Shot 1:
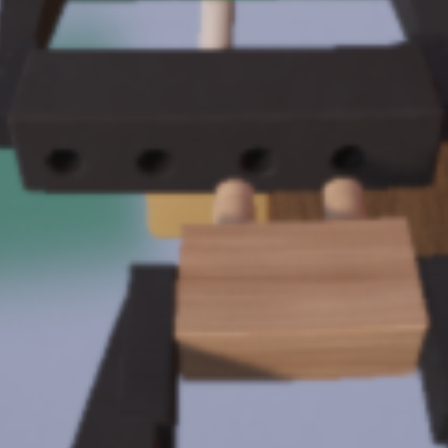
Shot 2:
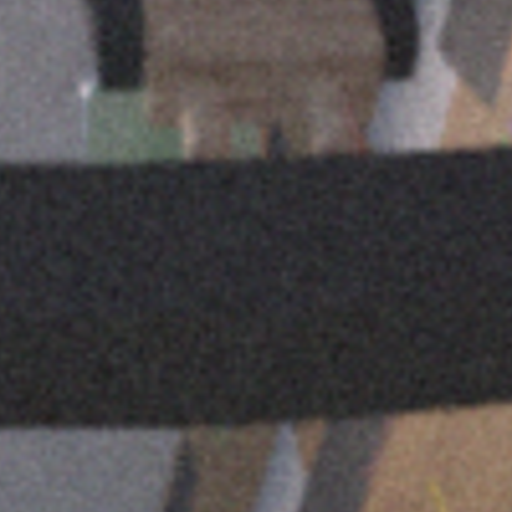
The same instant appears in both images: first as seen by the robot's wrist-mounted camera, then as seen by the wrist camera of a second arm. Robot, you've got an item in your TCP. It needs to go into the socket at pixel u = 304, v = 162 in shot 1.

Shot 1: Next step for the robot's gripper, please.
Shift the item 4 mm right and 14 mm away from the camera. Then push it straight in.
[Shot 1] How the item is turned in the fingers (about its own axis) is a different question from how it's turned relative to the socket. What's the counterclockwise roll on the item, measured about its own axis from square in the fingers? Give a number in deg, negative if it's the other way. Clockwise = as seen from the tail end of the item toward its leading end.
0
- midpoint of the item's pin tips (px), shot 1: [288, 191]
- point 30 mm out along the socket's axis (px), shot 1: [315, 270]
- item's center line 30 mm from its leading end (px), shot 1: [298, 323]
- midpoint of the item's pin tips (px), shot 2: [275, 156]
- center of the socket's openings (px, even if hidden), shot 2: [339, 203]
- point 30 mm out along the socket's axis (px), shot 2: [309, 52]
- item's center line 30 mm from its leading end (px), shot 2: [255, 29]
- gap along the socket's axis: 23 mm
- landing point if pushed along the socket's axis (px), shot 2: [292, 274]
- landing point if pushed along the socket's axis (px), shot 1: [282, 112]
